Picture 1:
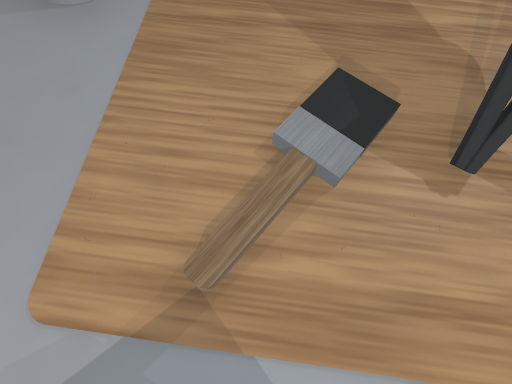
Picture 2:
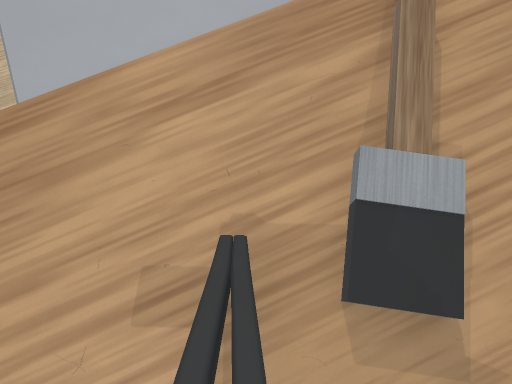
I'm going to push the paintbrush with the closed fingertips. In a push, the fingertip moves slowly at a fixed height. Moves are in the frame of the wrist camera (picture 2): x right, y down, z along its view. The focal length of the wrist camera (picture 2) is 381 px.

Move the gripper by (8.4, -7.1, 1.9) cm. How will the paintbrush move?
It slides, and turns clockwise by about 15° (seen from above).

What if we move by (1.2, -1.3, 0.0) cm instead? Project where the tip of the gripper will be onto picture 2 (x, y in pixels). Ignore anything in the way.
(259, 217)
